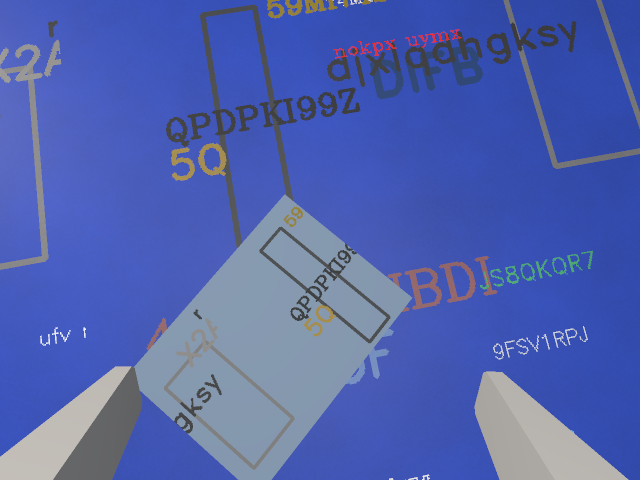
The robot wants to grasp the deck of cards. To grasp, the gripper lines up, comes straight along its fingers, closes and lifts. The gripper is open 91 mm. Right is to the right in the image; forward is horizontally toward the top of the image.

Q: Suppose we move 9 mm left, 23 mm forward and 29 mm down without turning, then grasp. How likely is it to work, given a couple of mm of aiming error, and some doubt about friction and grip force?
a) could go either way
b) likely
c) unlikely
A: c

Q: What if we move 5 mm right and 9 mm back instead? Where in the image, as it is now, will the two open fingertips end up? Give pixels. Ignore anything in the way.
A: (155, 419) and (499, 423)

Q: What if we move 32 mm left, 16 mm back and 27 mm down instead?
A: (69, 421) and (351, 425)

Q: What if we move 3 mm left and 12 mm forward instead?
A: (130, 338) and (464, 343)

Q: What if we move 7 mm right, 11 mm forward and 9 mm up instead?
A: (154, 346) and (516, 351)

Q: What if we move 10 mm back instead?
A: (135, 425) and (481, 428)

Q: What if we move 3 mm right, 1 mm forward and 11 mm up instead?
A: (133, 390) and (511, 394)
